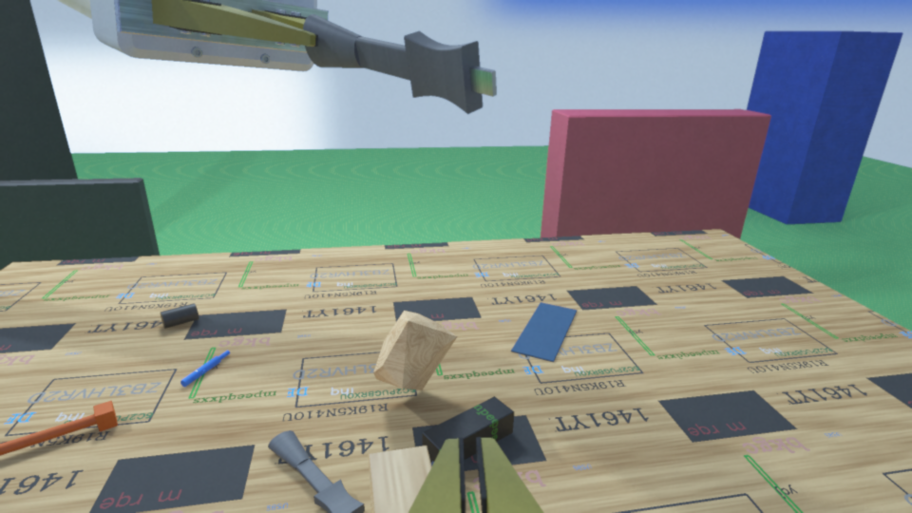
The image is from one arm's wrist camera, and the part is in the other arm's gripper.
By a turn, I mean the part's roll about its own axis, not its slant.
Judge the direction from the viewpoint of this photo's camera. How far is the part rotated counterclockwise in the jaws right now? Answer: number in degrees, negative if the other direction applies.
19.9
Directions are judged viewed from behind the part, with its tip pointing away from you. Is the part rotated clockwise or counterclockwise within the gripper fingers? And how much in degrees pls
Clockwise, 19.9°
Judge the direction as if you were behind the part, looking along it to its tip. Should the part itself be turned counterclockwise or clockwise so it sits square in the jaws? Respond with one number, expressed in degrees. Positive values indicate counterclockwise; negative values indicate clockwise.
19.9
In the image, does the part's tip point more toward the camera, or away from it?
Toward
